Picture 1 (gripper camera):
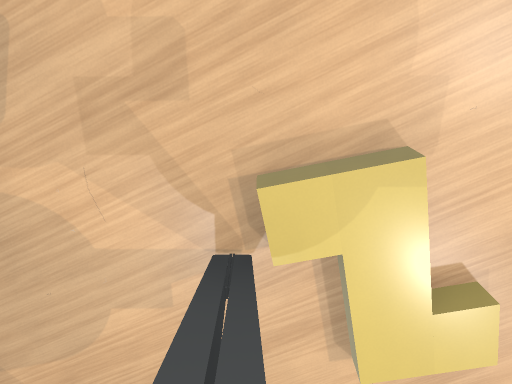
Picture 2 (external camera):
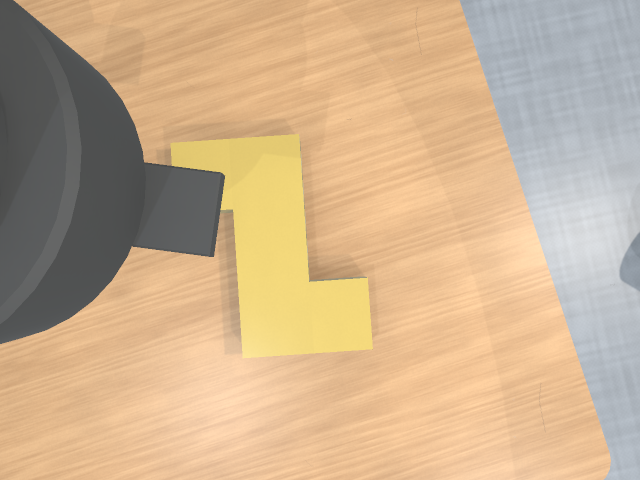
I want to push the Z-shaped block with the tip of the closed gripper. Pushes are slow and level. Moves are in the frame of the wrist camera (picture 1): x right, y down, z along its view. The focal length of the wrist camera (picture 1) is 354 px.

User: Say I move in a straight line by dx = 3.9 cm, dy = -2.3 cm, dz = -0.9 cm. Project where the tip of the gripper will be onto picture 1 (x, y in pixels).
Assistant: [338, 199]

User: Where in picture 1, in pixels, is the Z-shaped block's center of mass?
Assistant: [382, 274]

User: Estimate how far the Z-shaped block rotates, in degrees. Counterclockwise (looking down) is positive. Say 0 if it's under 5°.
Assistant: -29
